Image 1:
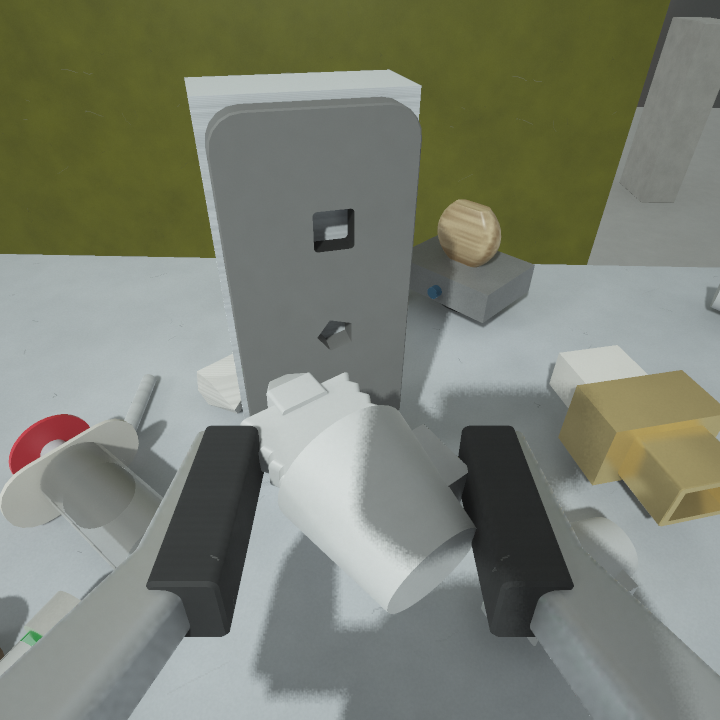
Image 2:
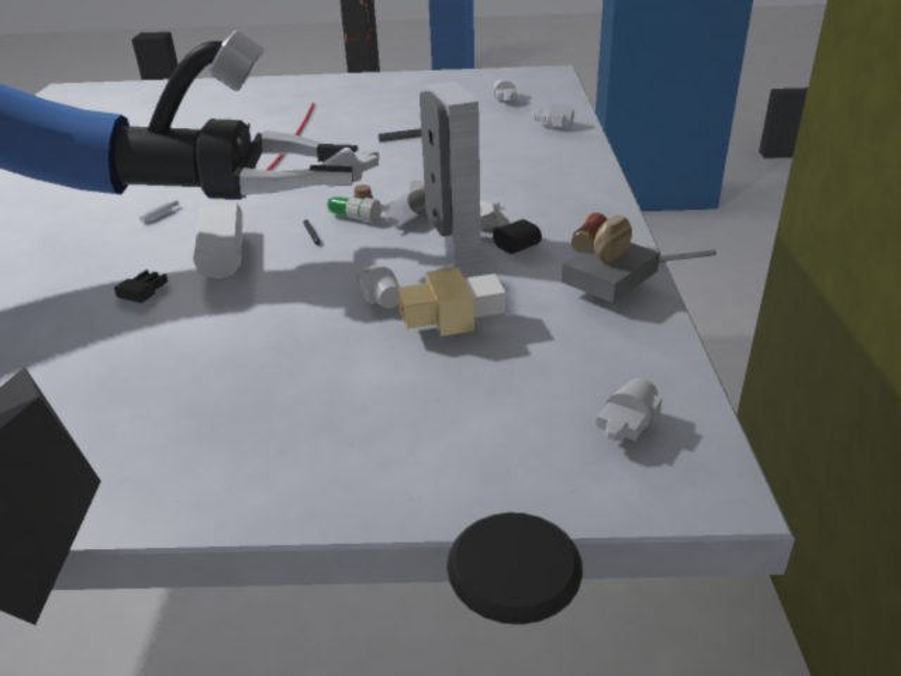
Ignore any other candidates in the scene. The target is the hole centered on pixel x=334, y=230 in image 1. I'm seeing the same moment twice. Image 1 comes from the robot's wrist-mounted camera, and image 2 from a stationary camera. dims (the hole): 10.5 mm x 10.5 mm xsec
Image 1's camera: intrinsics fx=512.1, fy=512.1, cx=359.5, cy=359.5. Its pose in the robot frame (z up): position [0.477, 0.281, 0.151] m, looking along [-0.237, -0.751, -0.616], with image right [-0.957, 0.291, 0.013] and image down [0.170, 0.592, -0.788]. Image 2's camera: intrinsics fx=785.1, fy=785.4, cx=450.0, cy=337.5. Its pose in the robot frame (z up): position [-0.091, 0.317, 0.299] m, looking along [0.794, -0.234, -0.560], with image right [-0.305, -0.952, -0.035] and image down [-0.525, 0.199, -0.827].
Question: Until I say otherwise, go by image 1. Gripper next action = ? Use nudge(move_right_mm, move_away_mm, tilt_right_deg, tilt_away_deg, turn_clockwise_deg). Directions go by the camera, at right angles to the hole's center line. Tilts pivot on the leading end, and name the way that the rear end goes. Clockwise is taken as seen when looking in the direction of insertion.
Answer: nudge(24.6, -7.8, -17, -12, 0)
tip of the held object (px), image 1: (278, 385)
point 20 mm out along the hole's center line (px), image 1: (357, 268)
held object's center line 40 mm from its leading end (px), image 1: (407, 539)
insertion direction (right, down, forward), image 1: [-0.29, -0.59, 0.75]
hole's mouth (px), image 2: (431, 137)
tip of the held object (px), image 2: (377, 154)
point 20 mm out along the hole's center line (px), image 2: (404, 141)
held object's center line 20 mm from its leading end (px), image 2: (355, 163)
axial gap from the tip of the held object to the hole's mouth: 36.4 mm
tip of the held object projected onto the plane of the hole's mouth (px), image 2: (424, 147)
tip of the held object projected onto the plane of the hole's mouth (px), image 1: (254, 294)
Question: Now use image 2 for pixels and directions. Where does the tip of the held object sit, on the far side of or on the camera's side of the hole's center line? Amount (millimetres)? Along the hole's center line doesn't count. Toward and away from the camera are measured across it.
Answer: far side, 25.1 mm
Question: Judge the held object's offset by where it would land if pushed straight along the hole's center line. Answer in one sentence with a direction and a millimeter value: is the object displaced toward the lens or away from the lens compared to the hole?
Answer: It is displaced 25.1 mm away from the lens.
